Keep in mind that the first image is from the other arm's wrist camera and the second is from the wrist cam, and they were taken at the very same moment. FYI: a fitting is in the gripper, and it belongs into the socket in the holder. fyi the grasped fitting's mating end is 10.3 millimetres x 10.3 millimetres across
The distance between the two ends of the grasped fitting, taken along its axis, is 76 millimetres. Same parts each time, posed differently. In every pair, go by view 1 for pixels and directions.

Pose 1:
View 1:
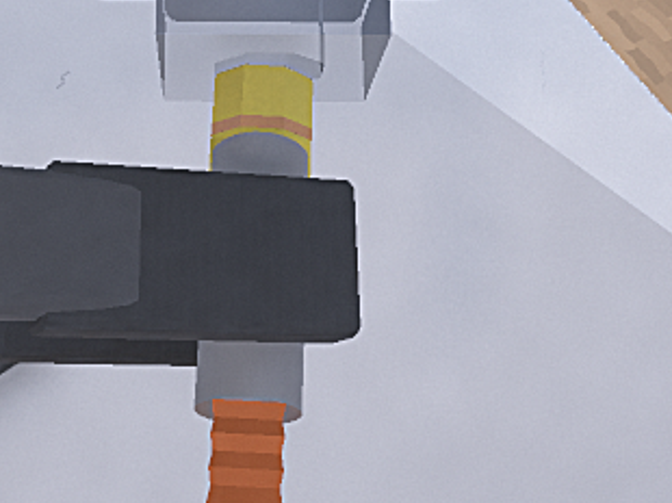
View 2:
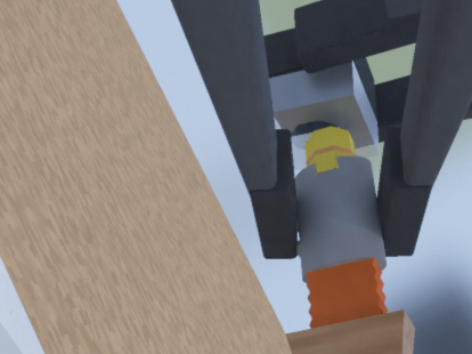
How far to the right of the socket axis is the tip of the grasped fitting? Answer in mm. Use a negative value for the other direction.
-0.6
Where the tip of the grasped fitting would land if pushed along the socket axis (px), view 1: (263, 61)

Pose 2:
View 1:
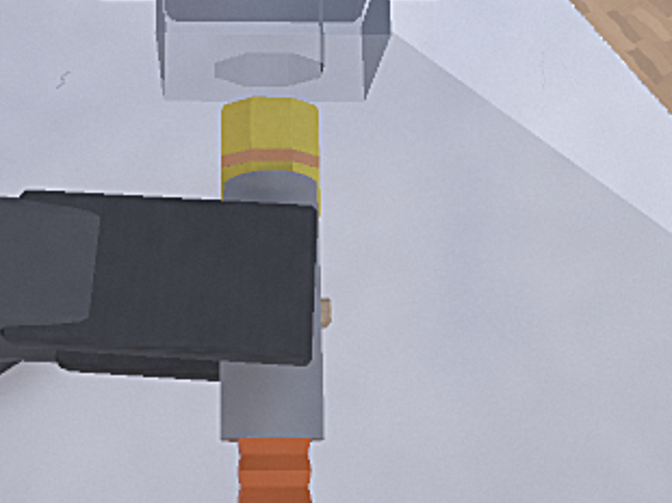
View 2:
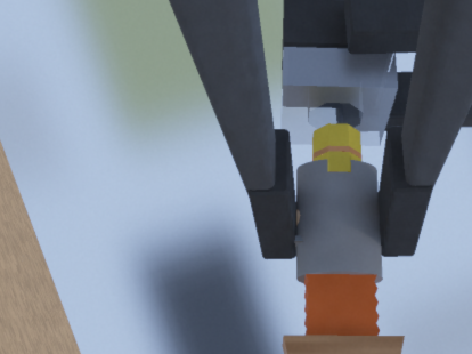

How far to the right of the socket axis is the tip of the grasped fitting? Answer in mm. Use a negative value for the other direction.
0.0
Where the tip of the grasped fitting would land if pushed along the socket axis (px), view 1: (268, 70)

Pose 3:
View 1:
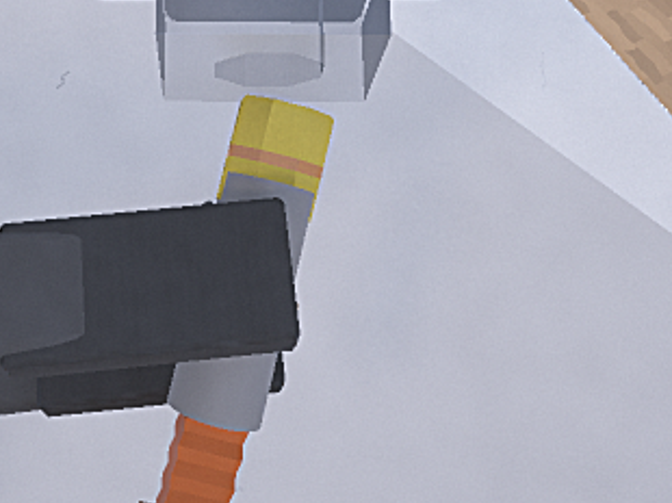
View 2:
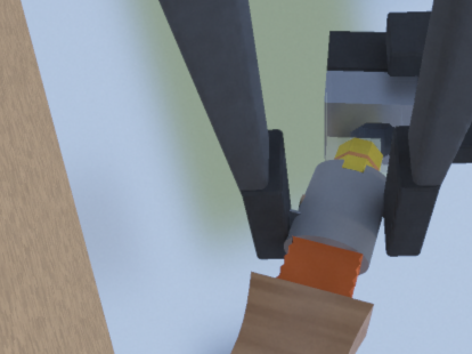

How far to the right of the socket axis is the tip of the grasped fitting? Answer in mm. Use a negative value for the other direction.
2.1
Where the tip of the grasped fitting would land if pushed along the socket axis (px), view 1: (287, 80)
